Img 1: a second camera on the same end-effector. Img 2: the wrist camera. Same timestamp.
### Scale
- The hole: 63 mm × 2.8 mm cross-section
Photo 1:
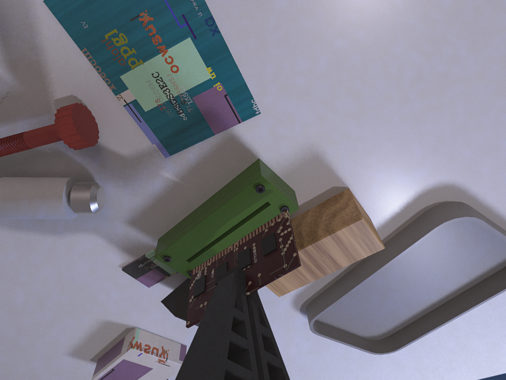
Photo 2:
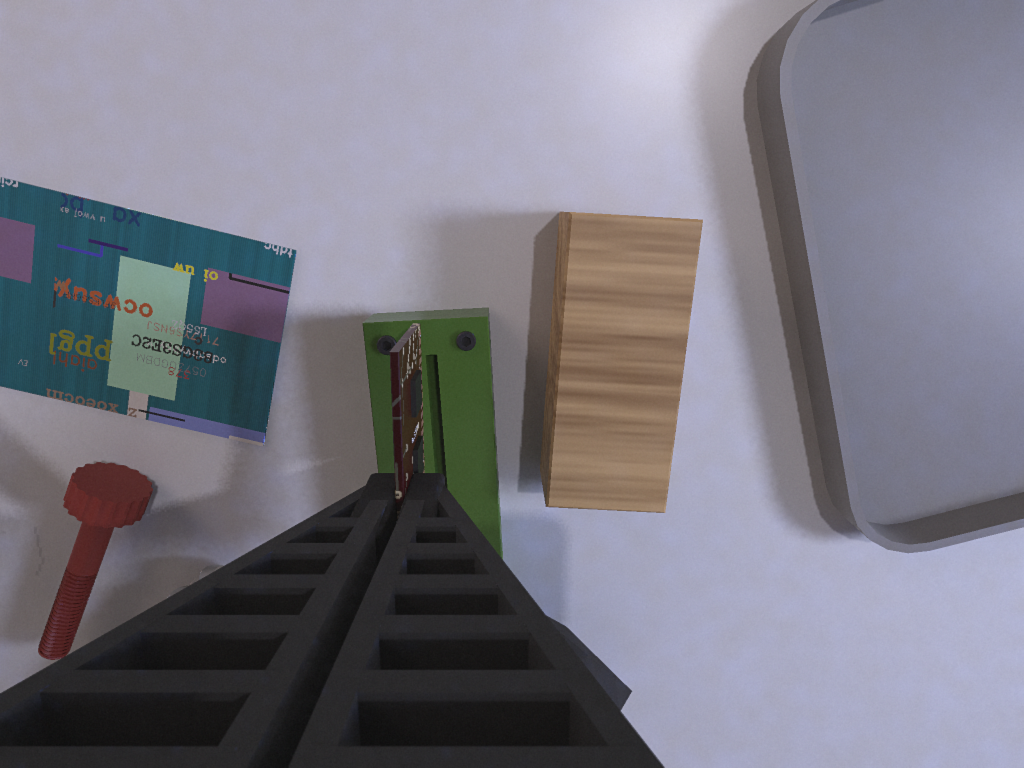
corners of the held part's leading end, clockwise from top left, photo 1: (193, 269), (284, 210), (286, 212), (195, 270)
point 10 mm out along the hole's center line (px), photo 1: (225, 248)
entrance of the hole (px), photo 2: (441, 476)
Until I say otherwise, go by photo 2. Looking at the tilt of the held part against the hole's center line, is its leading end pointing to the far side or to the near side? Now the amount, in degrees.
far side, 0.8°
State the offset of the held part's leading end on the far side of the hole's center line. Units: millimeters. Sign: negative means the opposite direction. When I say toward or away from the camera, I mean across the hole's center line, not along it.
-9
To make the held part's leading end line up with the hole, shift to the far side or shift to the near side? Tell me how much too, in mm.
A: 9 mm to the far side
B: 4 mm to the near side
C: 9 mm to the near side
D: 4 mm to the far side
A
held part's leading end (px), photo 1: (236, 242)
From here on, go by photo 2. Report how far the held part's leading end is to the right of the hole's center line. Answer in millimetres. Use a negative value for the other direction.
-6
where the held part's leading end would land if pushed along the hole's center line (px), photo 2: (427, 436)
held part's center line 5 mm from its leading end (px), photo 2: (418, 466)
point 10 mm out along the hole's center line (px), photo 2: (437, 492)
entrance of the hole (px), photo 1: (225, 234)
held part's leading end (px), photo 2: (420, 458)
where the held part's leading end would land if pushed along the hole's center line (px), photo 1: (236, 221)
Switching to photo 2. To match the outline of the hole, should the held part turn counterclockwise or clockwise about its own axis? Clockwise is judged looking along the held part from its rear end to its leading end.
counterclockwise
